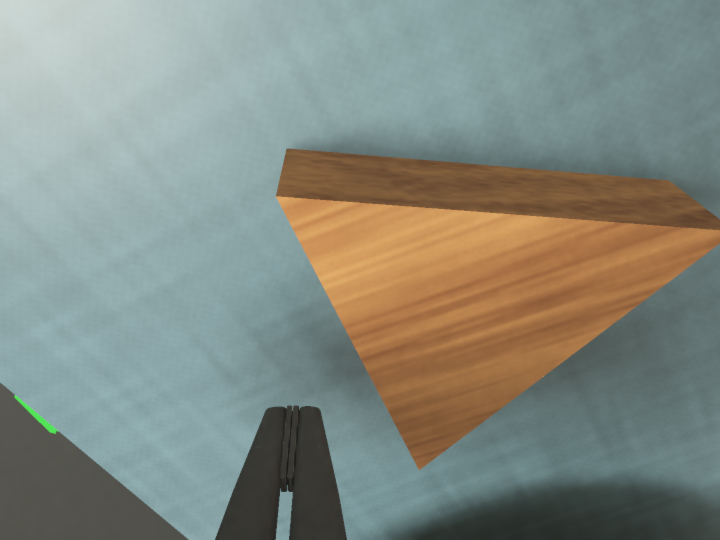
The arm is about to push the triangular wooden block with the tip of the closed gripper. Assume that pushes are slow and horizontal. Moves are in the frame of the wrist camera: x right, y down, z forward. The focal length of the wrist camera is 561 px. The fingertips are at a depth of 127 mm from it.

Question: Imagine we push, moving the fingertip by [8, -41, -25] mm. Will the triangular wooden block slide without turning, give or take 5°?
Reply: No.

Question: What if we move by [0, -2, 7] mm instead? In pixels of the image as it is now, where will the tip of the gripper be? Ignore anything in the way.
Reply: [296, 397]

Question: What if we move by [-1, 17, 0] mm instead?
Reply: [289, 487]

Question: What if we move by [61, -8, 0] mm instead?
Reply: [560, 378]

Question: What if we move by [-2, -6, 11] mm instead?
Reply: [288, 376]
